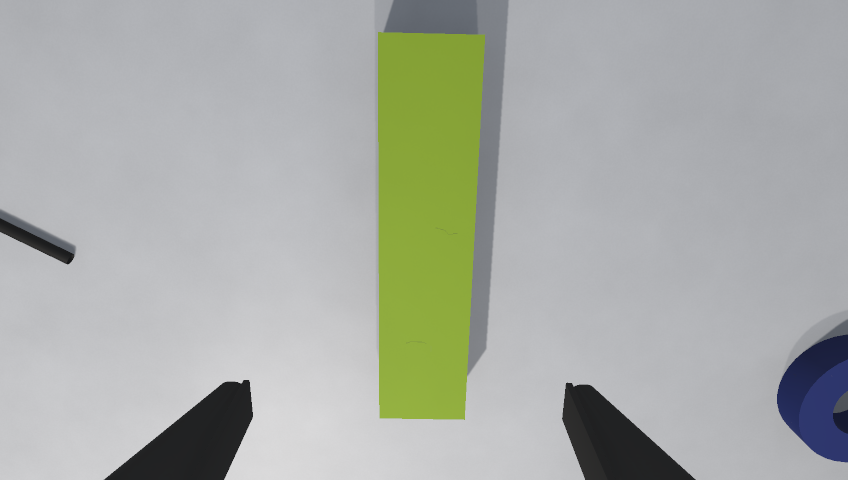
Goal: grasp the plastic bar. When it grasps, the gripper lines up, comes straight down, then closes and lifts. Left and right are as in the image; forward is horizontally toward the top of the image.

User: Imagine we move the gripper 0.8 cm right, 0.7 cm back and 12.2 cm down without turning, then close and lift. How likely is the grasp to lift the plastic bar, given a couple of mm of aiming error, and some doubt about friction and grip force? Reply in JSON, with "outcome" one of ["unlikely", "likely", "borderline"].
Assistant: {"outcome": "borderline"}
